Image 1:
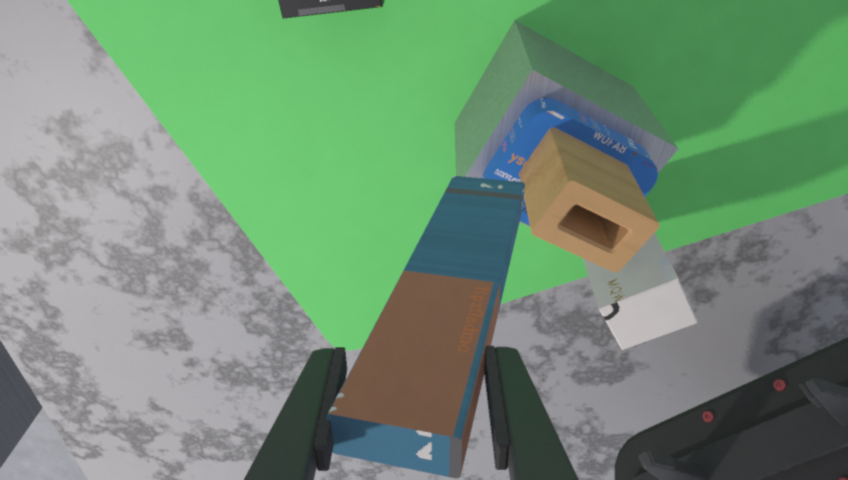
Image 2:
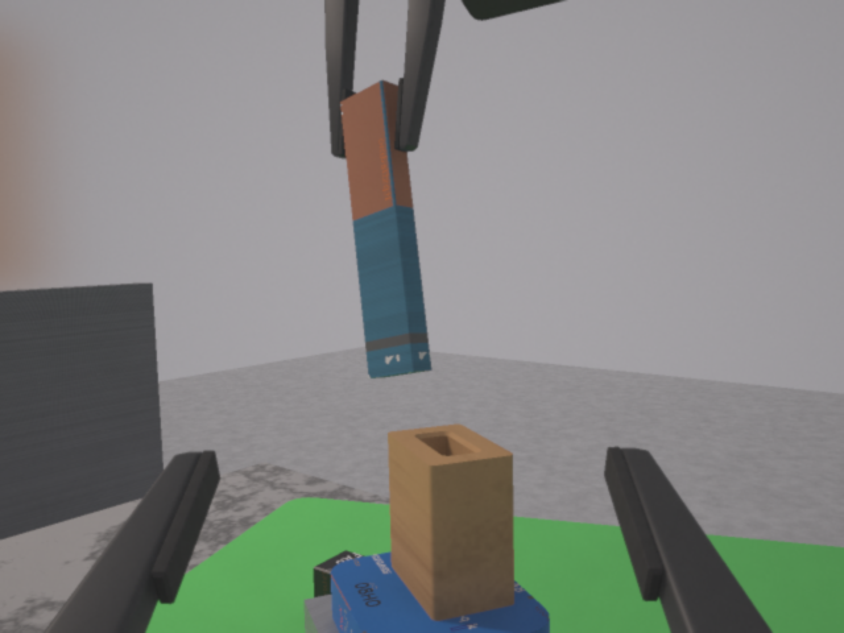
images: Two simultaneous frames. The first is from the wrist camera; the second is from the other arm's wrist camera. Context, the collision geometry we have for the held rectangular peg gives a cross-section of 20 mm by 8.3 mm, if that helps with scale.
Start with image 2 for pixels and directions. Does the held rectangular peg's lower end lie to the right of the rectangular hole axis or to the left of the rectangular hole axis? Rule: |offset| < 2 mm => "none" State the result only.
left

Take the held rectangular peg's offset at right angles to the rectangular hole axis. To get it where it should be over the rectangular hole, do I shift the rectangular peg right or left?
right

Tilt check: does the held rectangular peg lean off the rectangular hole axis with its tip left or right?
right

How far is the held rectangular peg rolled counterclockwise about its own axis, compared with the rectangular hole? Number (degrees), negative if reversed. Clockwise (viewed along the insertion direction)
28.3

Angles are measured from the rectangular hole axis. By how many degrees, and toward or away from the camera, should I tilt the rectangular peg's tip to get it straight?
12.7 degrees, away from the camera.

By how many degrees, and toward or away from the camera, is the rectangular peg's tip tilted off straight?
12.7 degrees, toward the camera.

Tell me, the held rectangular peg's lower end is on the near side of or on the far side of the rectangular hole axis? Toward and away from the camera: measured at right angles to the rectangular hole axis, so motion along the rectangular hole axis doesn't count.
far side

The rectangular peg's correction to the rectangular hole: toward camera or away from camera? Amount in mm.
Toward camera, 37.6 mm.
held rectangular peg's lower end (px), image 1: (487, 192)
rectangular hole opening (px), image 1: (595, 229)
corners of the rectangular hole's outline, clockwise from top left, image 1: (575, 205), (630, 231), (613, 251), (559, 226)
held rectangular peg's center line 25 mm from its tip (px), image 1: (471, 235)
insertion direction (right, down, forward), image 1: [0.03, -0.58, 0.82]
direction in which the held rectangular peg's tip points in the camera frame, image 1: [0.24, -0.47, 0.85]
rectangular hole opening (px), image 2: (446, 442)
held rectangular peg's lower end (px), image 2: (399, 374)
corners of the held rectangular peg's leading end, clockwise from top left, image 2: (367, 378), (414, 371), (433, 370), (386, 377)
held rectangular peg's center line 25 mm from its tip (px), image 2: (391, 294)
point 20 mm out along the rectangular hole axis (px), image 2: (445, 365)
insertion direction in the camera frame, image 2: [0.02, 0.99, 0.10]
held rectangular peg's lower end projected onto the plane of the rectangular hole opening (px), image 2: (400, 410)
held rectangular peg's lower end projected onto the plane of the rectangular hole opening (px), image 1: (485, 173)

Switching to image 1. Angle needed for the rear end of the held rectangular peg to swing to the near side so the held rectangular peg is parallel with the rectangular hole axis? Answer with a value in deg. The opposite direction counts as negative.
-9.5
